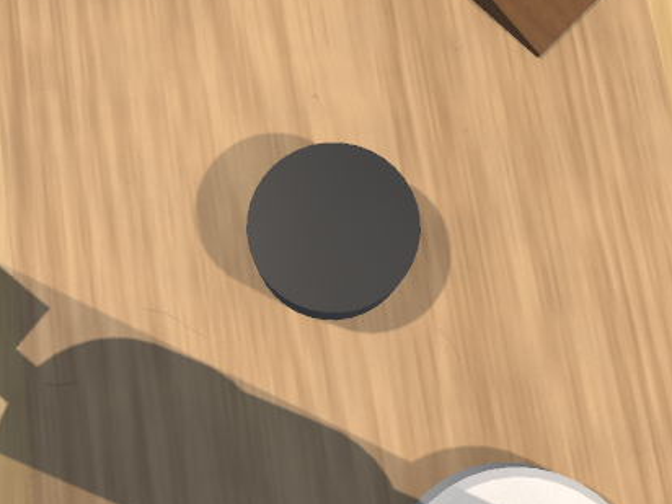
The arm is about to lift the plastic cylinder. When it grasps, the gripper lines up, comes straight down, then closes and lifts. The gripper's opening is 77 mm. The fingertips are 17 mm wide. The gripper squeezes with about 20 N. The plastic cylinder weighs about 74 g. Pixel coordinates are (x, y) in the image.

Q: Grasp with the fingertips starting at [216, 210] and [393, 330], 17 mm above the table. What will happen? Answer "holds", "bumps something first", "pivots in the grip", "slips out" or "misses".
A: holds
